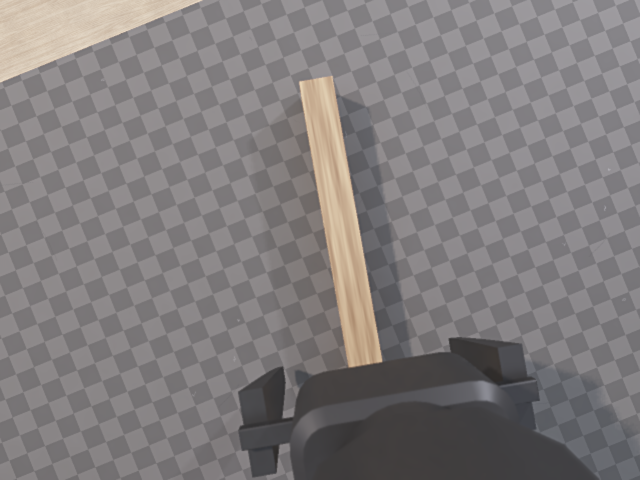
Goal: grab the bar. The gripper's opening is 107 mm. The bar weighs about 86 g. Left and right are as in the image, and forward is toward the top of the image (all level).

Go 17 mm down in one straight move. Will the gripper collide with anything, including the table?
Yes.
